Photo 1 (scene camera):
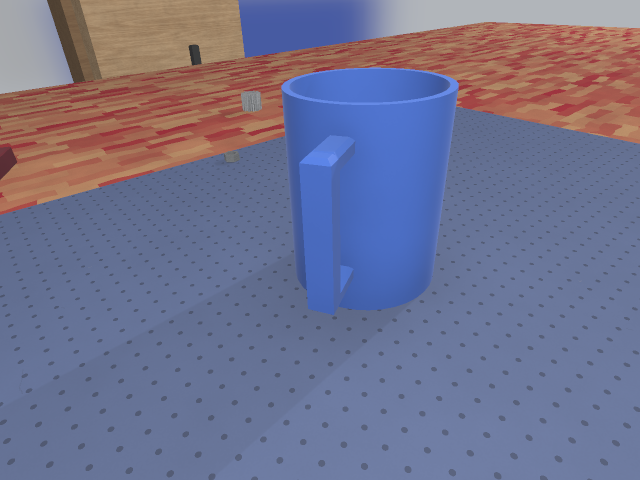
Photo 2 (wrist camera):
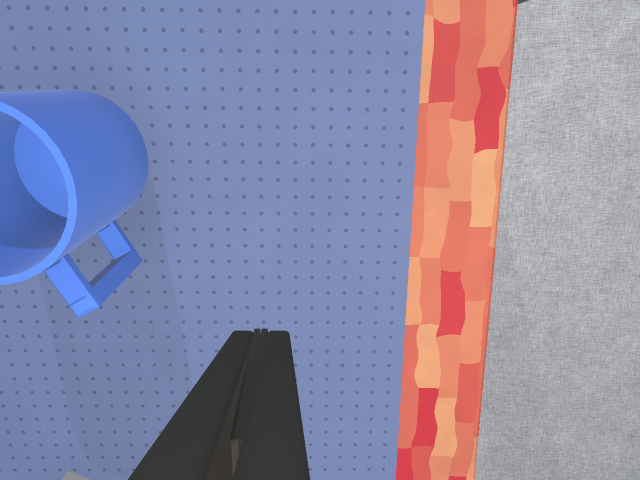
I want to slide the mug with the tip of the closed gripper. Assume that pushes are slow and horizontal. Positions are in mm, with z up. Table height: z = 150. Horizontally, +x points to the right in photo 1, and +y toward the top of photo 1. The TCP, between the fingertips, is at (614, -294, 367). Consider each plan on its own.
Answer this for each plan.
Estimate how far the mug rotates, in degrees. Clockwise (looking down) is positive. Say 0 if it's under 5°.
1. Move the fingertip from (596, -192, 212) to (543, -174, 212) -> -40
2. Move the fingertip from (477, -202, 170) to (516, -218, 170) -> -27
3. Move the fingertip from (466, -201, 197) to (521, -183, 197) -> 26
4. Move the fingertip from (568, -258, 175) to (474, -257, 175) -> 29
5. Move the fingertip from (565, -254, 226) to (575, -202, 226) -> -27
